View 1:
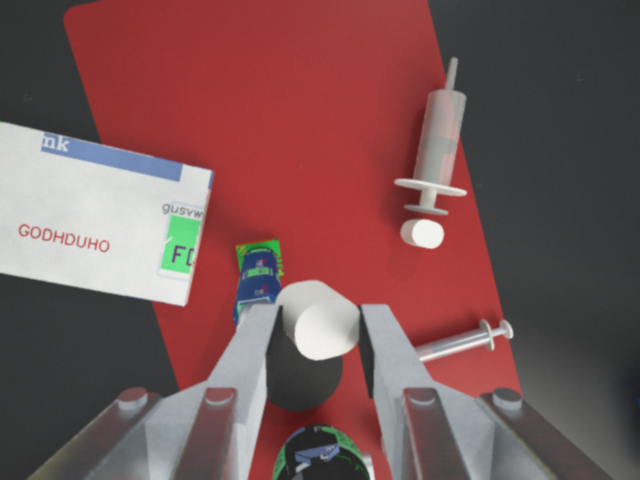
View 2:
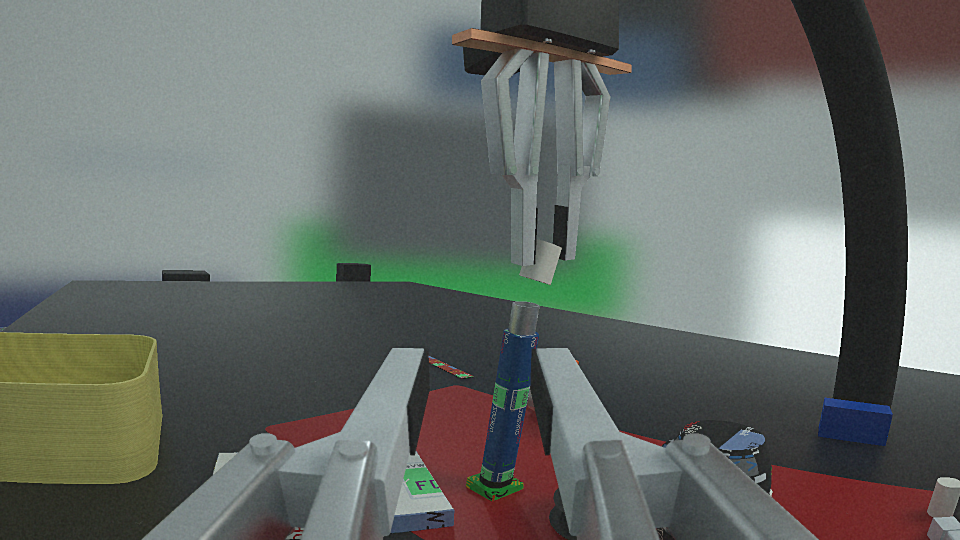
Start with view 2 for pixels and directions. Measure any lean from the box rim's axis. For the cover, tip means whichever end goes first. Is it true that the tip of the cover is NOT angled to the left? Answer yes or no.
no
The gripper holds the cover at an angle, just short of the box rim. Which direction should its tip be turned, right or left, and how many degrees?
Right, 8 degrees
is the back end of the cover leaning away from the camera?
yes
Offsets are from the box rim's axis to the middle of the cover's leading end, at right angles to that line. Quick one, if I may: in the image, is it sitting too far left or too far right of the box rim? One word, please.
right
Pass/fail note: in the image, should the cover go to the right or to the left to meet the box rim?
To the left
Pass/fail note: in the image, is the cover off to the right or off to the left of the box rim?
Off to the right
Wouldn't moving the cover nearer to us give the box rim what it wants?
Yes
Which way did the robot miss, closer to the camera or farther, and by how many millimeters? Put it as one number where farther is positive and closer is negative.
+20.2 mm
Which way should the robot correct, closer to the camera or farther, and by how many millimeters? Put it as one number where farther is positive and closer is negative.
-20.2 mm
